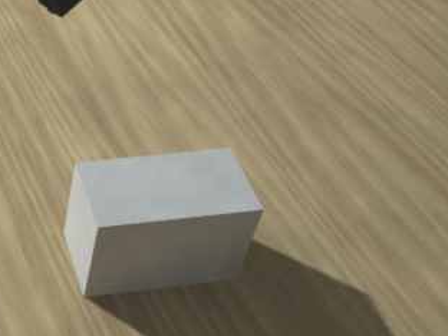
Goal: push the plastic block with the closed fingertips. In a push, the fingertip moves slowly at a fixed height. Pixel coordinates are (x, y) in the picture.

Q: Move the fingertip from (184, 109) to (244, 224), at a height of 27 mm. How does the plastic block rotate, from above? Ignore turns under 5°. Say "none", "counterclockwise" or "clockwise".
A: clockwise

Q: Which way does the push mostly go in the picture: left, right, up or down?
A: down
